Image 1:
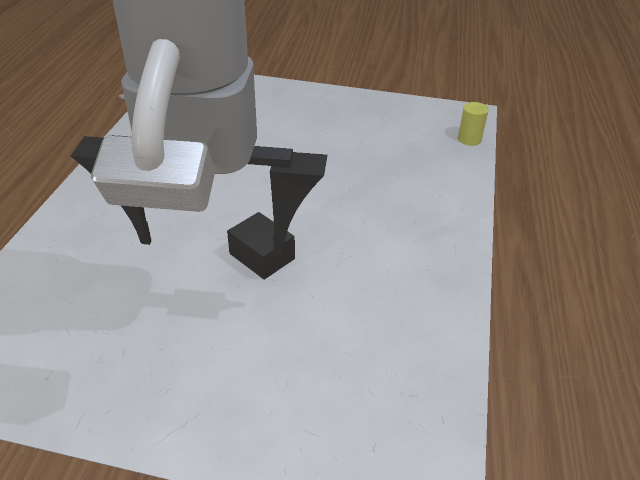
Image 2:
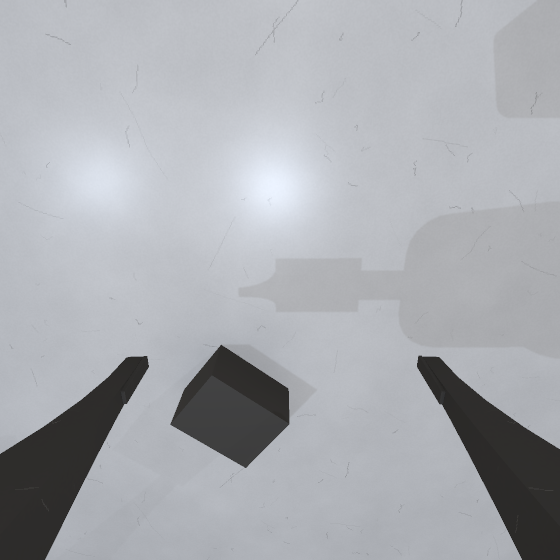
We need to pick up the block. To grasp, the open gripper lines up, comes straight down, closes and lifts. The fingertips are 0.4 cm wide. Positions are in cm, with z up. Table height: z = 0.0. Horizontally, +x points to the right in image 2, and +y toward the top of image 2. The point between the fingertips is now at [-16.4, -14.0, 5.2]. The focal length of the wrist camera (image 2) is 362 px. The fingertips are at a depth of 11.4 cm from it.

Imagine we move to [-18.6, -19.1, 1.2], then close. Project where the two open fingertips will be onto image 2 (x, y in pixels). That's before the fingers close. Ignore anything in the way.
[144, 405] and [325, 405]

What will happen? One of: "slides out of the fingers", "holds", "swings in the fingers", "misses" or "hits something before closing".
holds

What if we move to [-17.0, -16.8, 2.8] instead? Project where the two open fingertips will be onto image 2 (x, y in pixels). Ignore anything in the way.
[161, 385] and [371, 385]

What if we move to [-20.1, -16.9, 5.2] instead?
[52, 433] and [297, 433]

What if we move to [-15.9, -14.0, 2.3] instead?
[186, 319] and [403, 318]

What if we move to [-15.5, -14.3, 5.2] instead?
[175, 367] and [442, 367]

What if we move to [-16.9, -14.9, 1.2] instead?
[170, 327] and [368, 327]

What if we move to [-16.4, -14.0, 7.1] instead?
[123, 401] and [442, 401]
